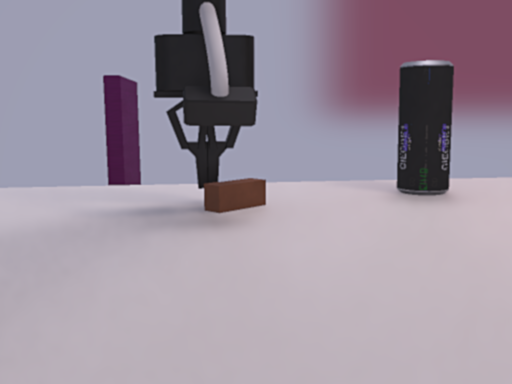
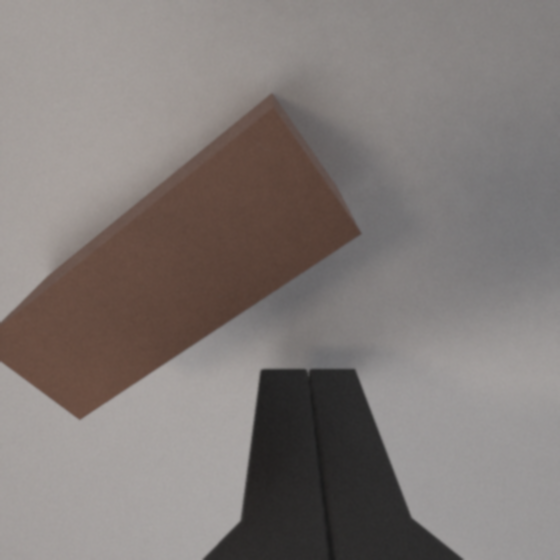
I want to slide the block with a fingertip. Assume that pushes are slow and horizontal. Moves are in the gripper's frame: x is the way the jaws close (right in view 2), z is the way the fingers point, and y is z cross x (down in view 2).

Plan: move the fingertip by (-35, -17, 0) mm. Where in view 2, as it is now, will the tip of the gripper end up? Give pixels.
(114, 336)

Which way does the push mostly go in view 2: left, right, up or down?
left

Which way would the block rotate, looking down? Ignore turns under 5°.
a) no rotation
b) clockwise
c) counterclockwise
b

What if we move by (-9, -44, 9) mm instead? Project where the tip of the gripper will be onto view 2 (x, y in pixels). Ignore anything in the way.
(257, 178)

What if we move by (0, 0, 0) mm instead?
(303, 407)
